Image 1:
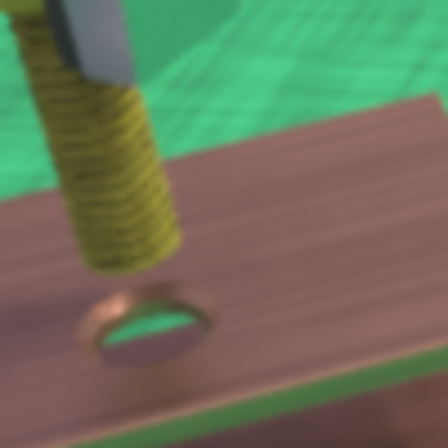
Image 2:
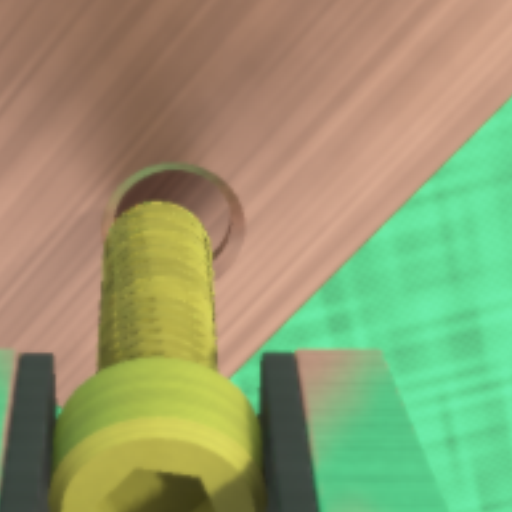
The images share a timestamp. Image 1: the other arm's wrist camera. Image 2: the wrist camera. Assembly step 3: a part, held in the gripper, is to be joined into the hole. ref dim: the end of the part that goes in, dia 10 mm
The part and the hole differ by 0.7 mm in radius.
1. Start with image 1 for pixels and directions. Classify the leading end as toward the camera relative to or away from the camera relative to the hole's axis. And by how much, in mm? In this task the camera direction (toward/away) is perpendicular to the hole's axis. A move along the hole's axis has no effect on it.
Away, 3 mm
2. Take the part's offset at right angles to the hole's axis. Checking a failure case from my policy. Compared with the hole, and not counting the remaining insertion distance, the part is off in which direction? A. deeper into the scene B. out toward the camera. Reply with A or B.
A
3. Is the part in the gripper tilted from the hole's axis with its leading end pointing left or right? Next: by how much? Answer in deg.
Right, 3 degrees
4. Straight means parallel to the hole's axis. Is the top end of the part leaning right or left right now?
Left
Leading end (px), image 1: x=132, y=248
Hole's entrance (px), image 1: x=148, y=323
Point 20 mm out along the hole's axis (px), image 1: x=106, y=145
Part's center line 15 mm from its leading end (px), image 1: x=92, y=114
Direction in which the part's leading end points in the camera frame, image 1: [0.17, 0.85, 0.50]
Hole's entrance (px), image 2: x=173, y=230
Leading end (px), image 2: x=157, y=248
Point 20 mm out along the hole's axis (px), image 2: x=184, y=336
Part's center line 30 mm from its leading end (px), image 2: x=157, y=443
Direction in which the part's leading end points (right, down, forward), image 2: [-0.01, -0.61, 0.79]
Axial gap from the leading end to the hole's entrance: 7 mm
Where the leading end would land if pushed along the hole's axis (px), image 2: x=154, y=214
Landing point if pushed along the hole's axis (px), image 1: x=146, y=309
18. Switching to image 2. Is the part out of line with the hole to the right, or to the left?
left
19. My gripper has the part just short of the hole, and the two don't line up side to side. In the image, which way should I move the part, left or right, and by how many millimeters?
Right, 2 mm
